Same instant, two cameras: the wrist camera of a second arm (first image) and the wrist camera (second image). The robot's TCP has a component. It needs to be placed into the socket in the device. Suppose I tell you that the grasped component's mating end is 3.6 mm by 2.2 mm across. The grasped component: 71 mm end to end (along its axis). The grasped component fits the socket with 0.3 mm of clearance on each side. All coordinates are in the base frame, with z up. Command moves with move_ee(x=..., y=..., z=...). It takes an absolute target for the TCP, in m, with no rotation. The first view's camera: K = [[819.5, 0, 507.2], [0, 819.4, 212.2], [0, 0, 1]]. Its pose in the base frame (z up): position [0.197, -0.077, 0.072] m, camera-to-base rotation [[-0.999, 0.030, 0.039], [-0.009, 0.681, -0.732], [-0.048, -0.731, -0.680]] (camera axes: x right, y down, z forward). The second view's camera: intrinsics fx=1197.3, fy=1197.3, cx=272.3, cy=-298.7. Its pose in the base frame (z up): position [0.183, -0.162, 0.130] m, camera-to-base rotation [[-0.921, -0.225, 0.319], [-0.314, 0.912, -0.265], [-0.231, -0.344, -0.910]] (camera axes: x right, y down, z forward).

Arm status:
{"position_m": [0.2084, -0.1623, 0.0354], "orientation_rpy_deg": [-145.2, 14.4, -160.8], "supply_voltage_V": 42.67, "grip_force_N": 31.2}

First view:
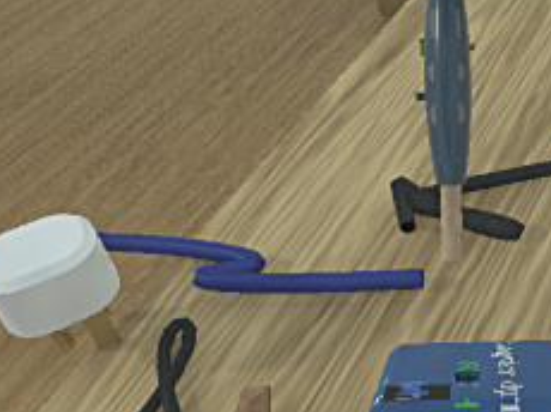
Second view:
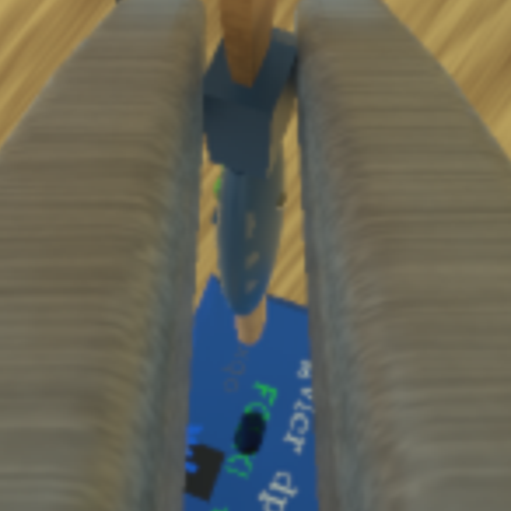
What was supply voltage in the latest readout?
42.67 V
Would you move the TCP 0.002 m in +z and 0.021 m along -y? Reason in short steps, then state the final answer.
Now at [0.2084, -0.1623, 0.0354]
Move by [0.0000, -0.0210, 0.0020]
x: 0.2084 + 0.0000 = 0.2084
y: -0.1623 - 0.0210 = -0.1833
z: 0.0354 + 0.0020 = 0.0374
Final answer: move_ee(x=0.2084, y=-0.1833, z=0.0374)
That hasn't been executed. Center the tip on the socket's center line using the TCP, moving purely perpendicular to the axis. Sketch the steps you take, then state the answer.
Now at [0.2084, -0.1623, 0.0354]
Move by [-0.0016, 0.0032, 0.0022]
x: 0.2084 - 0.0016 = 0.2068
y: -0.1623 + 0.0032 = -0.1591
z: 0.0354 + 0.0022 = 0.0376
Final answer: move_ee(x=0.2068, y=-0.1591, z=0.0376)
